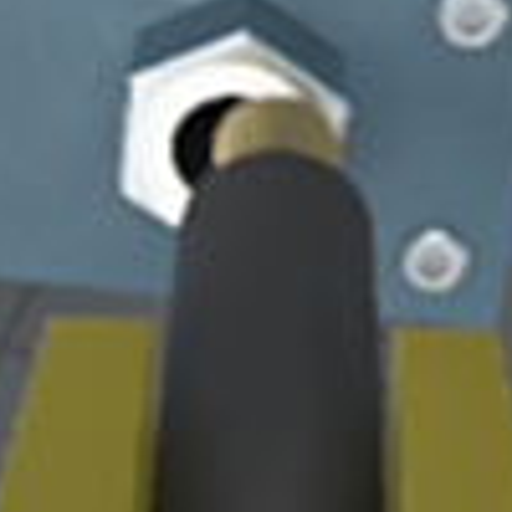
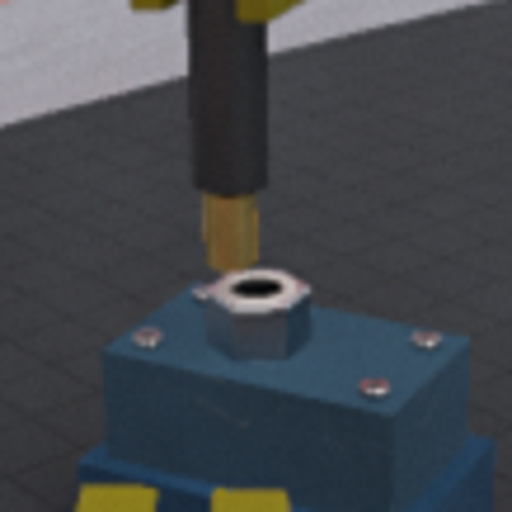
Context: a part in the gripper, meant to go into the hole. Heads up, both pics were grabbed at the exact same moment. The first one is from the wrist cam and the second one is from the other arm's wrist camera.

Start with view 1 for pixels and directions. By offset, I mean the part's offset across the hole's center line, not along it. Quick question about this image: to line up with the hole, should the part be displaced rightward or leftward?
It should be displaced leftward.

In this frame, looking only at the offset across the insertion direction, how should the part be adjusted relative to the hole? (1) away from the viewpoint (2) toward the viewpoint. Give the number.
1
